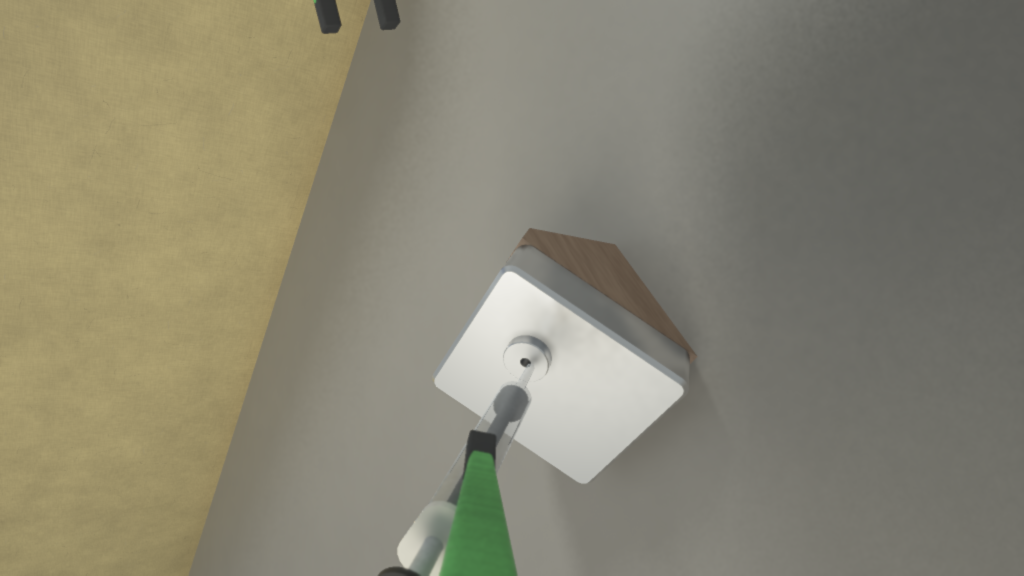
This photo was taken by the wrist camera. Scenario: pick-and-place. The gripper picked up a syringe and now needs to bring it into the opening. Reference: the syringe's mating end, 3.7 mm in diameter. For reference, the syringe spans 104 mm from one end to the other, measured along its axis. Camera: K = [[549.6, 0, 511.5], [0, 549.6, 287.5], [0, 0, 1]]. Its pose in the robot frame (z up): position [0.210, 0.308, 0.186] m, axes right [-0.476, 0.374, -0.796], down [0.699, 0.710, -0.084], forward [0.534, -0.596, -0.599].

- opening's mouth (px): [525, 362]
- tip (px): [530, 367]
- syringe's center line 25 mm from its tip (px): [512, 401]
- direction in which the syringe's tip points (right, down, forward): [0.27, -0.31, 0.91]
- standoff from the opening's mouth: 3 mm
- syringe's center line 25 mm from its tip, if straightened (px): [510, 410]
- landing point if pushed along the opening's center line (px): [532, 363]
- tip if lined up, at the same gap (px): [523, 366]

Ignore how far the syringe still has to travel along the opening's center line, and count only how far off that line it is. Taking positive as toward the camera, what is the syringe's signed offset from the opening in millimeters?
+1 mm

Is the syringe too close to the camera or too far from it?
Too close

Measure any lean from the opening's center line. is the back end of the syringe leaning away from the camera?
no

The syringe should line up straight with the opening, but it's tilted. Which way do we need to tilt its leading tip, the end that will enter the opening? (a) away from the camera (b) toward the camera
b

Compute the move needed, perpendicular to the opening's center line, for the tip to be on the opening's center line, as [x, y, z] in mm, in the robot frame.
[1.7, -1.6, 1.6]

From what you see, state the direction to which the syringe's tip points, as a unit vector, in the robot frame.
[0.14, -0.66, -0.74]
